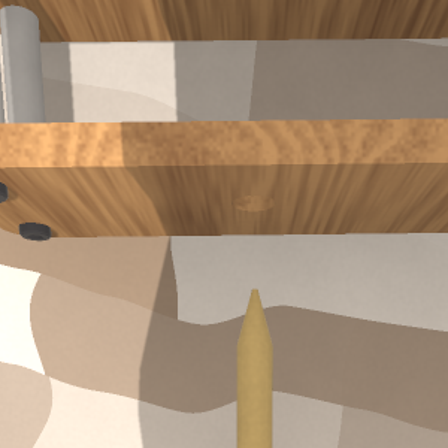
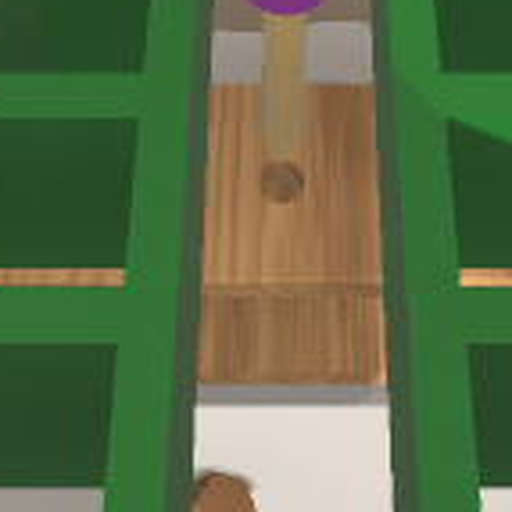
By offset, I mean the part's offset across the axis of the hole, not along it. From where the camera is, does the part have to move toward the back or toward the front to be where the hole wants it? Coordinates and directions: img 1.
back
